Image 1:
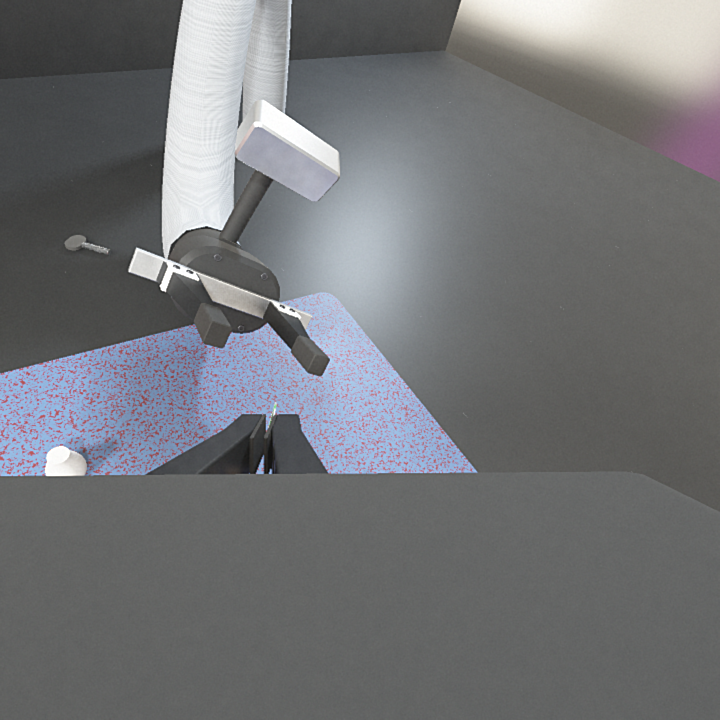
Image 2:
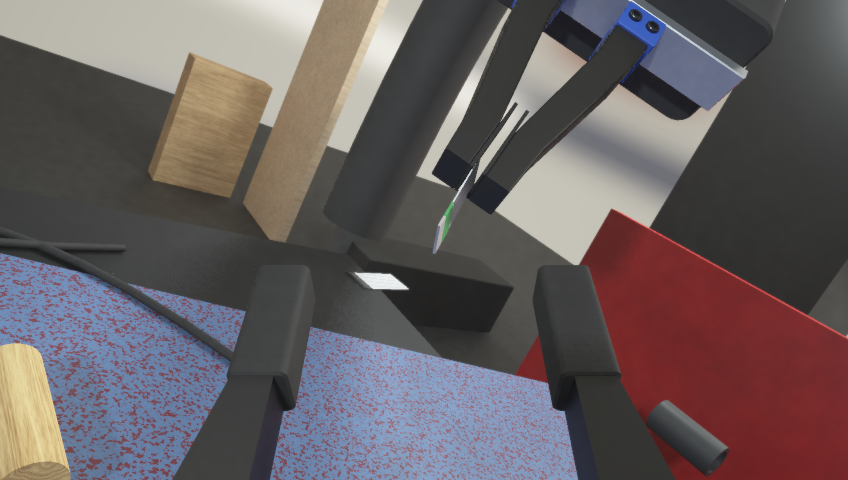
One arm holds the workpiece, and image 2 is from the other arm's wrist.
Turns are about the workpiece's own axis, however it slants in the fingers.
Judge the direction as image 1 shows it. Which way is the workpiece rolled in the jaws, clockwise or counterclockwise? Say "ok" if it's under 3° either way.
Clockwise
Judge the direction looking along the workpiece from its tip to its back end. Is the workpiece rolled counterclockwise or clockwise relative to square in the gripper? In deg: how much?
15° counterclockwise
